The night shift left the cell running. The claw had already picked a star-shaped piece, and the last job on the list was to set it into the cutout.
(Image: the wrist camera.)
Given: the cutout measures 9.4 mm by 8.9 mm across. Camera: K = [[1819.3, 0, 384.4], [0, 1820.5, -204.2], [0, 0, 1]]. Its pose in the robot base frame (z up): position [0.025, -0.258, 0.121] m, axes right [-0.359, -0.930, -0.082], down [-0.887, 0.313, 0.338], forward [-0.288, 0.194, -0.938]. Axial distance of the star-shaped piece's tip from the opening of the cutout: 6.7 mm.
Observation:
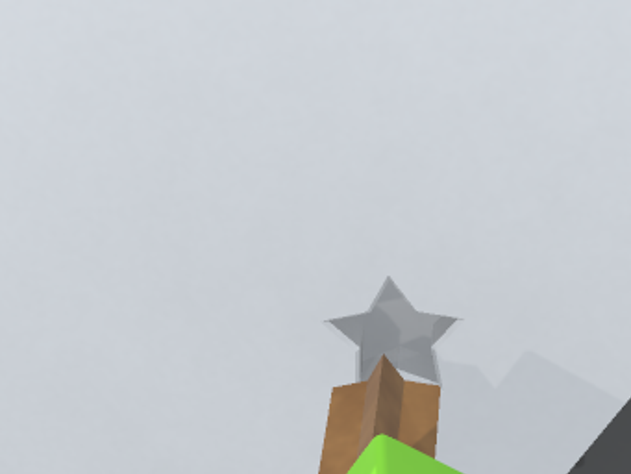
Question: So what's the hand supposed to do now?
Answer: It's lined up and straight, so push it straight in.
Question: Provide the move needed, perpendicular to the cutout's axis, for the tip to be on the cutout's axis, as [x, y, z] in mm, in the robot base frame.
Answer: [0.1, 0.0, 0.0]
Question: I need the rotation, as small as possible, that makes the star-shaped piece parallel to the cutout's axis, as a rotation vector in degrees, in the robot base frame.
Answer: [0, 0, 0]
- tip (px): (387, 401)
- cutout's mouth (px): (394, 340)
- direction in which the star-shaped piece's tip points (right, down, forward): [0.08, -0.34, 0.94]
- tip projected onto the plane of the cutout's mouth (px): (395, 341)
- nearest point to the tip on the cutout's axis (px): (386, 400)
